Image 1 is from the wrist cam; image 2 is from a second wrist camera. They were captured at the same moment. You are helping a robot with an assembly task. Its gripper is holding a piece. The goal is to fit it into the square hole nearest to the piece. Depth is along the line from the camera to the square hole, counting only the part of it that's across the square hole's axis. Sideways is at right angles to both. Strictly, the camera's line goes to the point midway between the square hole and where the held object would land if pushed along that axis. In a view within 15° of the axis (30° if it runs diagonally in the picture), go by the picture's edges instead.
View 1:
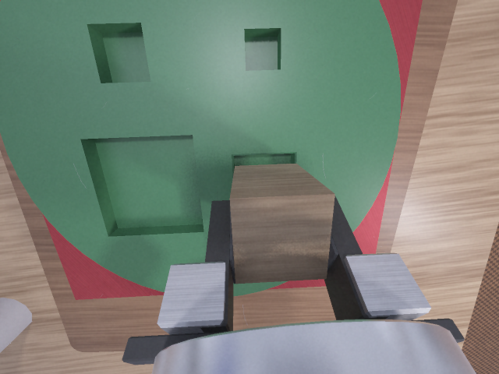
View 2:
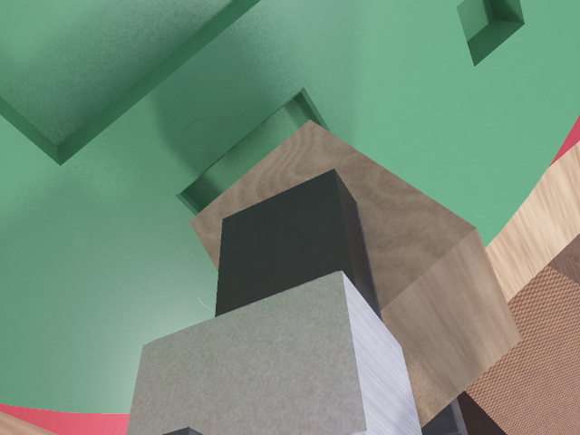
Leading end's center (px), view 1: [266, 193]
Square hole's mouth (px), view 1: [264, 184]
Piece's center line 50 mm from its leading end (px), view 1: [280, 236]
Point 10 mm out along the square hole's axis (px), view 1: [266, 189]
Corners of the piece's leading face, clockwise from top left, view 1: [234, 165], [296, 163], [294, 218], [238, 221]
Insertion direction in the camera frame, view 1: [-0.03, -0.31, 0.95]
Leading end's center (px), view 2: [288, 217]
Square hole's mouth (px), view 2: [281, 194]
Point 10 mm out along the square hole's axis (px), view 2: [297, 210]
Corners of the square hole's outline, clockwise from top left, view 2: [180, 195], [302, 92], [364, 193], [264, 279]
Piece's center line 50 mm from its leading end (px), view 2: [408, 347]
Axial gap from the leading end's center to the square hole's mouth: 0.0100 m
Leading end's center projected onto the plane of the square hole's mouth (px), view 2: [273, 201]
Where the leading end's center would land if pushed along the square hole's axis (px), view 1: [264, 188]
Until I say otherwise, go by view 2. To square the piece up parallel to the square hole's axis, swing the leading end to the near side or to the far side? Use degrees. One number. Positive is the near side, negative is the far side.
0
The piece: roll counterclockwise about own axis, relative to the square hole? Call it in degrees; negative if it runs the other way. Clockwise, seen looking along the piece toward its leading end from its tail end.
0
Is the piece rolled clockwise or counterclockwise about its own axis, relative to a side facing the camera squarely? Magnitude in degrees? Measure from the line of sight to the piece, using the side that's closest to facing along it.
Clockwise, 3°
